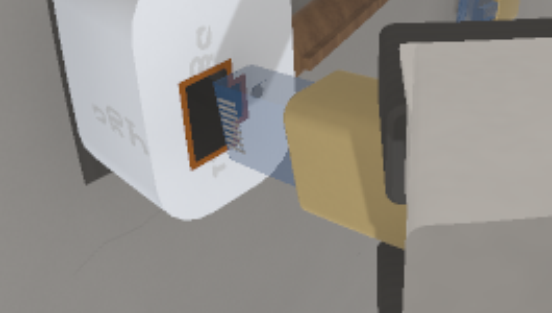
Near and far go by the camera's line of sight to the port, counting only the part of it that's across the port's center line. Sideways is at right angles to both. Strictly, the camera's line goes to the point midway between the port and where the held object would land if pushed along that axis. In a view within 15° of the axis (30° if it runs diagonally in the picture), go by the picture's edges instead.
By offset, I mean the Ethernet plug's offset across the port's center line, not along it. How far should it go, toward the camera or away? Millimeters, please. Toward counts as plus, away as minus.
+2.1 mm
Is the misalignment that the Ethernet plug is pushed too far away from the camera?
Yes
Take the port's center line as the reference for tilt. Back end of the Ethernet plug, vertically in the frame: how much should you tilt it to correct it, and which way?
5°, down
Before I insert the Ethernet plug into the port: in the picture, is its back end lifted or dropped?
Lifted
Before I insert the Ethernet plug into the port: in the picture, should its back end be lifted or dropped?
Dropped
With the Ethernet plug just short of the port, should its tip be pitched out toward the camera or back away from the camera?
Out toward the camera
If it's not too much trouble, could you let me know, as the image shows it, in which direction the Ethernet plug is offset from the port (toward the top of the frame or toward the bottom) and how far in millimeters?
Toward the top of the frame, 2.3 mm
